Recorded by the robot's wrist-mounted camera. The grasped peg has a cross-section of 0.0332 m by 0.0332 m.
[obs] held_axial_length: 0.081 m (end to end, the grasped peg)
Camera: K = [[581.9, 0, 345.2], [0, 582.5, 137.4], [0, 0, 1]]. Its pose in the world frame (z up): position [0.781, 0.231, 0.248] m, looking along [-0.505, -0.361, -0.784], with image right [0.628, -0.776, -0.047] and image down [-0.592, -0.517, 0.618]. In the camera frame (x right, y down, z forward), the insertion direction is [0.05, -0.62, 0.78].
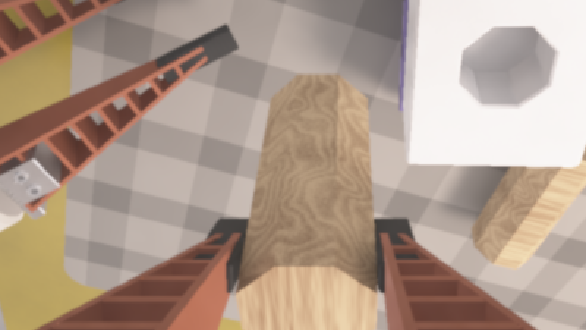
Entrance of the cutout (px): (506, 68)
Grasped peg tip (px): (319, 114)
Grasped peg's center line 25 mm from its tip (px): (316, 161)
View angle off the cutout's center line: 34°
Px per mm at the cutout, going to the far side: 2.3
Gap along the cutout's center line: 25.7 mm
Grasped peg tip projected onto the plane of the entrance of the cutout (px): (325, 75)
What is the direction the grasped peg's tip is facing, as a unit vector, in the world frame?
[-0.03, 0.03, -1.00]
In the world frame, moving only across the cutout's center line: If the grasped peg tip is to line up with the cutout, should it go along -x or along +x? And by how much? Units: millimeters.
+x, 46.9 mm
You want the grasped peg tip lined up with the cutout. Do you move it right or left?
Right
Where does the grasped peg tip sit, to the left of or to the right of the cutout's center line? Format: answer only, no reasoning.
Left
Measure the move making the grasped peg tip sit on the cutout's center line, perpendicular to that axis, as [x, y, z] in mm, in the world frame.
[46.9, -50.0, 0.0]
